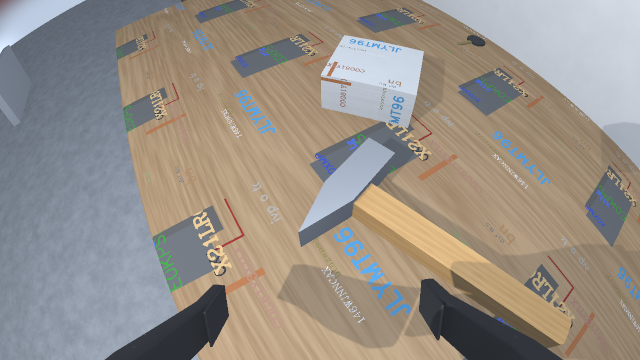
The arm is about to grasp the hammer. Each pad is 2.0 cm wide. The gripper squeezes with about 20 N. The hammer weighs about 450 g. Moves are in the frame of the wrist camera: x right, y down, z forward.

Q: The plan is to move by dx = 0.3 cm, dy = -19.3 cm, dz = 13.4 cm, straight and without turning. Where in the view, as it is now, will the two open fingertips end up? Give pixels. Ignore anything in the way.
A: [271, 55] and [378, 53]

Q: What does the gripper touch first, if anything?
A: The box
